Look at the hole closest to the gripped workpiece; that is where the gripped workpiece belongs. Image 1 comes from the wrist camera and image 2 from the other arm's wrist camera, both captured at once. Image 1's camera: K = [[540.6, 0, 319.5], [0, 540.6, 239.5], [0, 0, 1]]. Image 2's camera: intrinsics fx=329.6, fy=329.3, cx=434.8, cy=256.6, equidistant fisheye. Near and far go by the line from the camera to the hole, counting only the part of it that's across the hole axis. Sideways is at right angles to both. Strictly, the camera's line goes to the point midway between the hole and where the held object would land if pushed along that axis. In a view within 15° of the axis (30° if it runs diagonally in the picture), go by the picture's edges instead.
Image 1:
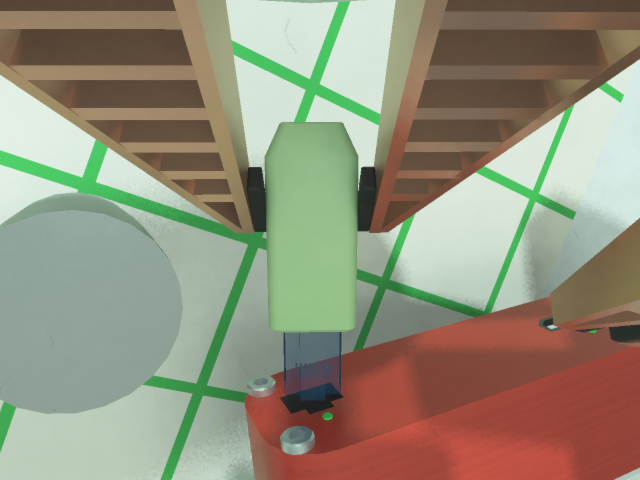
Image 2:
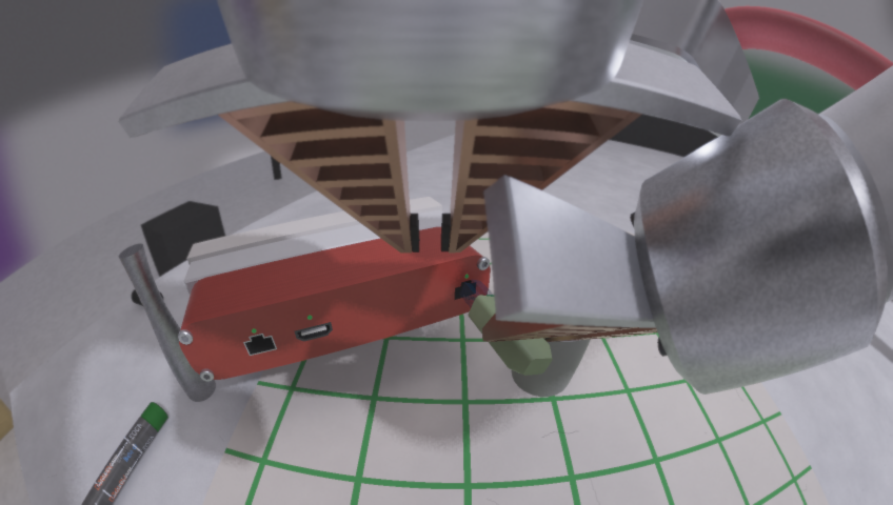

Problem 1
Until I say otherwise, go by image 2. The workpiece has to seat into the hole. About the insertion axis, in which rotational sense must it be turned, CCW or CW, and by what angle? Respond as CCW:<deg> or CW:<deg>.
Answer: CCW:22
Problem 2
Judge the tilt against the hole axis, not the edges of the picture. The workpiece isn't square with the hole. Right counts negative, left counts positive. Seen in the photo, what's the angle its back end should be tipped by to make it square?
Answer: -3°
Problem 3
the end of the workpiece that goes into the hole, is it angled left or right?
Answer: right
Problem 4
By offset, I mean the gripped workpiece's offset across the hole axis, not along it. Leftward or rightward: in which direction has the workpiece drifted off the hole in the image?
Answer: Rightward
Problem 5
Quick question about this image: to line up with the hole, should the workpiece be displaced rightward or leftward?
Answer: It should be displaced leftward.
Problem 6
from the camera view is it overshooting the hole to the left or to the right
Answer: to the right
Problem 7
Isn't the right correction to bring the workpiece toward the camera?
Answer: No
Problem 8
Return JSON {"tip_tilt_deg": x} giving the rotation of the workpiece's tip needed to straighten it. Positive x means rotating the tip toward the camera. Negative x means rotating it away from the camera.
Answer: {"tip_tilt_deg": 4}
